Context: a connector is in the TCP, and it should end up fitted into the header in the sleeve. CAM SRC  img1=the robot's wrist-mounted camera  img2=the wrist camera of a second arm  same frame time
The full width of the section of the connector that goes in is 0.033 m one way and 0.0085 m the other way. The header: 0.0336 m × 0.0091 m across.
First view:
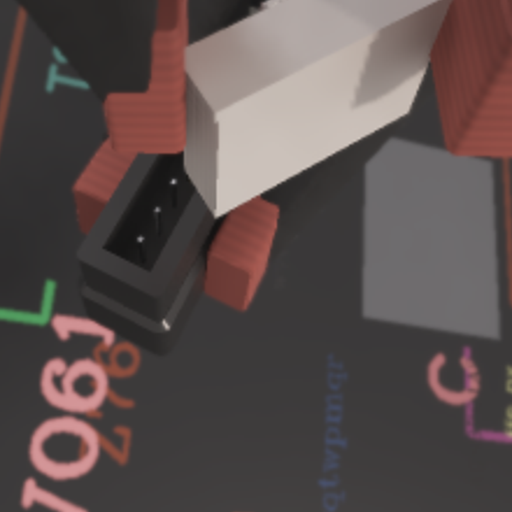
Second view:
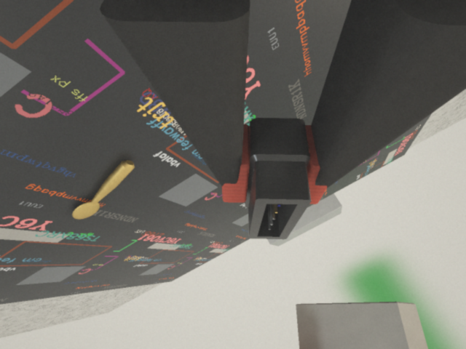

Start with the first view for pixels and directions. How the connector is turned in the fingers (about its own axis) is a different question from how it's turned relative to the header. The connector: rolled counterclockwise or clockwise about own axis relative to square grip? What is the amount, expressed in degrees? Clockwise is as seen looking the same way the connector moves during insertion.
counterclockwise, 31 deg
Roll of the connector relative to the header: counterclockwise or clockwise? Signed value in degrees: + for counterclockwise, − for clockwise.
-33
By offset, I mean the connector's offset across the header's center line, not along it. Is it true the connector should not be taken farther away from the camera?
No
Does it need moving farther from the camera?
Yes.
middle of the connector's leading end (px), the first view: (298, 141)
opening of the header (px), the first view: (173, 177)
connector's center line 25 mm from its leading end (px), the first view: (319, 41)
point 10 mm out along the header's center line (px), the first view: (172, 150)
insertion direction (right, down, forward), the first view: [0.01, 0.56, 0.83]
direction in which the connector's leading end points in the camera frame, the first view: [0.01, 0.55, 0.83]
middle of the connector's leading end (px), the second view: (347, 303)
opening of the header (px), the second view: (274, 223)
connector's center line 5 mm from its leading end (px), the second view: (350, 323)
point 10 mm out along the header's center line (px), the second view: (275, 252)
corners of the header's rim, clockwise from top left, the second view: (266, 203), (297, 204), (279, 237), (257, 236)
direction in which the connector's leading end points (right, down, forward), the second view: [0.03, -0.87, 0.48]
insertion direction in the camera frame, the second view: [0.02, -0.87, 0.50]
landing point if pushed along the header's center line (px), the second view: (332, 222)
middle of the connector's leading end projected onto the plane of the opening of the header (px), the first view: (282, 213)
